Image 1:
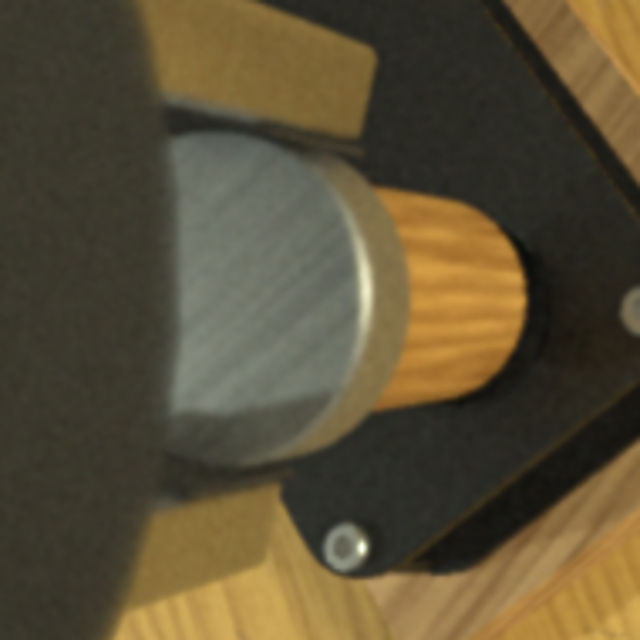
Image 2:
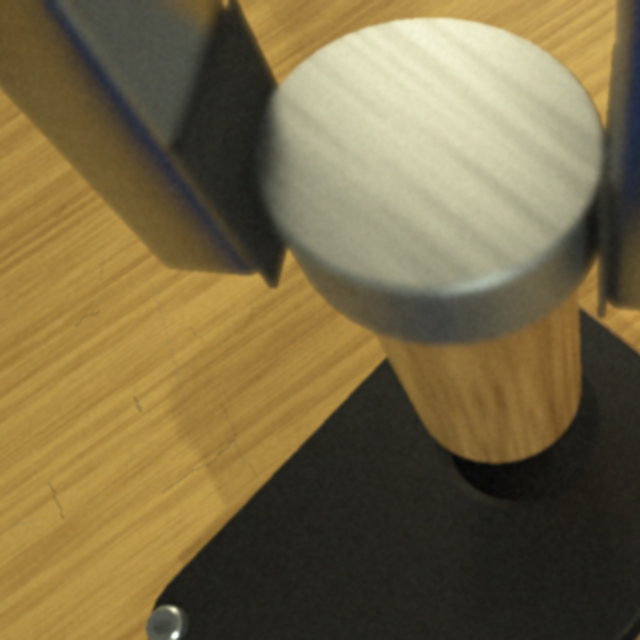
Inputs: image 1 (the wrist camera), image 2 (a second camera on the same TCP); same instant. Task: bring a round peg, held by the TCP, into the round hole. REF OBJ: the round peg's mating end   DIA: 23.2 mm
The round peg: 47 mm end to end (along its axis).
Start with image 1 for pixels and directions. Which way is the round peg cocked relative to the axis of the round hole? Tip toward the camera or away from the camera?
away
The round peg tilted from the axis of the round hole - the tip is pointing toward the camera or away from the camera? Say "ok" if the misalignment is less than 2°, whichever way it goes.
away
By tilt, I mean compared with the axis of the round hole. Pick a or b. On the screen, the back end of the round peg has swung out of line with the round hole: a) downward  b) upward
a
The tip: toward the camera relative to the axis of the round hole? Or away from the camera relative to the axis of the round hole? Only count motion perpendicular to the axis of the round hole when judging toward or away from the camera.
toward
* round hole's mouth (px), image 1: (455, 309)
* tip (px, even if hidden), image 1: (438, 299)
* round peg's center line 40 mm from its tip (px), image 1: (256, 298)
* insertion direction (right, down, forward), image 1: [0.37, 0.16, 0.91]
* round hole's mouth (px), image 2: (517, 425)
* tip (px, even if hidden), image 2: (500, 392)
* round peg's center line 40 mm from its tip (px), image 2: (448, 199)
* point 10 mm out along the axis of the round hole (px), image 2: (499, 404)
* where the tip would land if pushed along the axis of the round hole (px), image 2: (516, 412)
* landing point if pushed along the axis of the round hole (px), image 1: (471, 311)
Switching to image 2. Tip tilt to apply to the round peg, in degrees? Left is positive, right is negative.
-9°
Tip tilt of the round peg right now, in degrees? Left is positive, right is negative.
+9°
